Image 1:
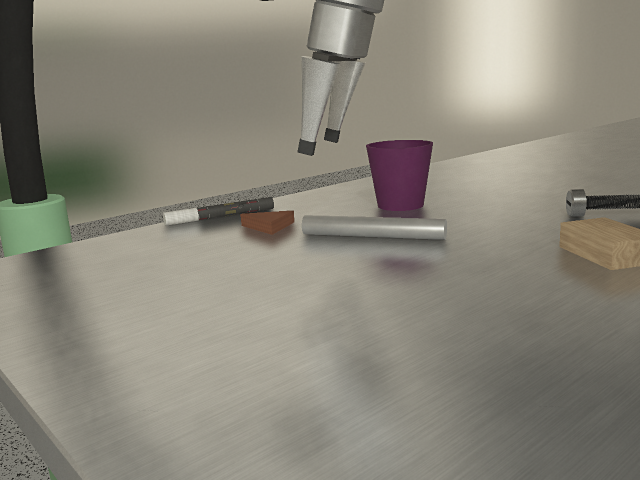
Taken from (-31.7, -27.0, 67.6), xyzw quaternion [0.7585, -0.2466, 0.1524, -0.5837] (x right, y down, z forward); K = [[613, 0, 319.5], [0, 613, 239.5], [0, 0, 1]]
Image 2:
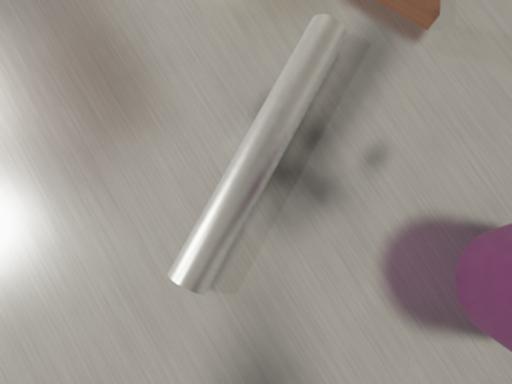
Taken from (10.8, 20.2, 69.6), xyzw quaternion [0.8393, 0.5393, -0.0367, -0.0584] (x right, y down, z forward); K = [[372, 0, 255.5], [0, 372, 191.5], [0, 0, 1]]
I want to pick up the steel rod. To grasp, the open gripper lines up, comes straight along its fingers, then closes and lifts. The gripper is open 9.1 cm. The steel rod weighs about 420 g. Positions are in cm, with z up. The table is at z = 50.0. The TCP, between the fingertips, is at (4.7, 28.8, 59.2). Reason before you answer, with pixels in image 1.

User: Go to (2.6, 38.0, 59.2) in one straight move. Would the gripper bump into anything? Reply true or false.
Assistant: Path of the gripper's tip: (319, 147) to (261, 143)
Height above the table: 9.2 cm to 9.2 cm
Nothing is in the way.
Answer: false
